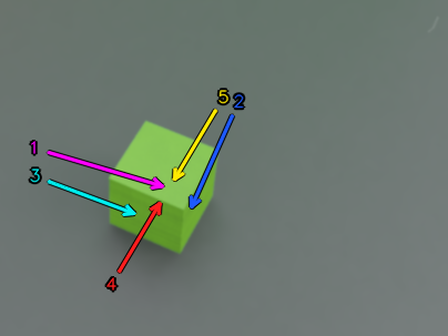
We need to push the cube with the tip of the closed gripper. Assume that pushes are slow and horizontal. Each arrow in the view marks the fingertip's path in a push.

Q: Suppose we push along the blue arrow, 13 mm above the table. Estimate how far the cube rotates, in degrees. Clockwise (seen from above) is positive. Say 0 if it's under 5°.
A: 41
